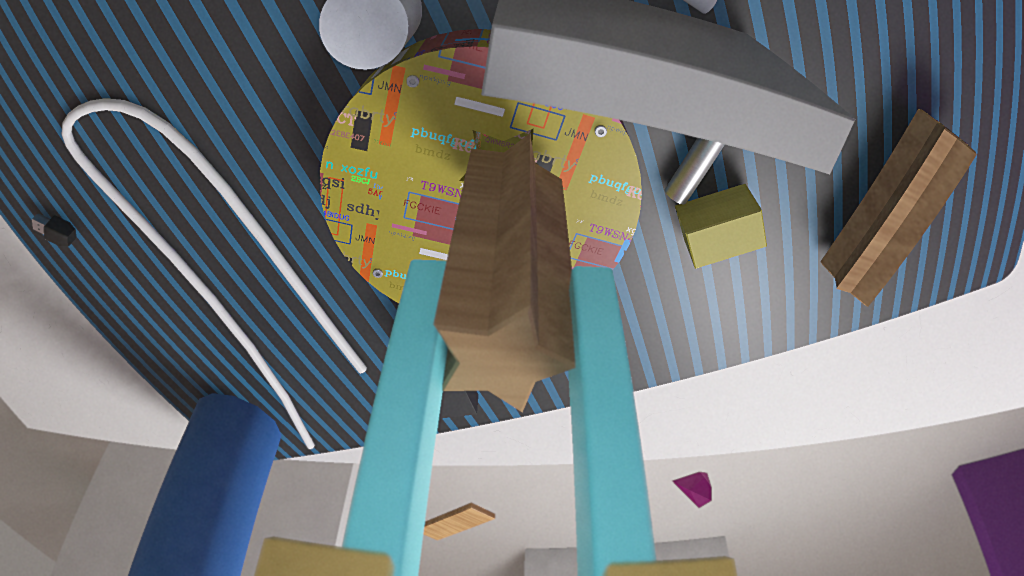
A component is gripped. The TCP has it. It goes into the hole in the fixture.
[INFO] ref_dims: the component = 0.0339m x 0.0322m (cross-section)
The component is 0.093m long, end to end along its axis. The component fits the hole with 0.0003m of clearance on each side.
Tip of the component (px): [512, 175]
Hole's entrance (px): [504, 165]
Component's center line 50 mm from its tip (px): [507, 254]
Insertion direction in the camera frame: [0.04, -0.66, 0.75]
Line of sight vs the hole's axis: 27 degrees
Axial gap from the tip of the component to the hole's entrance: 6.8 mm
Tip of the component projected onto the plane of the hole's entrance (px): [512, 167]
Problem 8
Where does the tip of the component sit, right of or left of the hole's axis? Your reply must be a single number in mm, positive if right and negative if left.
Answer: 2.8
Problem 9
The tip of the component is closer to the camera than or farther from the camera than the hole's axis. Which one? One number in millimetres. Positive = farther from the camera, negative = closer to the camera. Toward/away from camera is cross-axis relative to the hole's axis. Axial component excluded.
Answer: 0.3
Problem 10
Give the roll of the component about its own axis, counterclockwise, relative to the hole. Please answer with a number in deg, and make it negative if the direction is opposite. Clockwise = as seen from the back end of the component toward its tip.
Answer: 14
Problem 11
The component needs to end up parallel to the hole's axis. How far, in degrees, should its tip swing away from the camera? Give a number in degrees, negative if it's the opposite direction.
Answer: -2
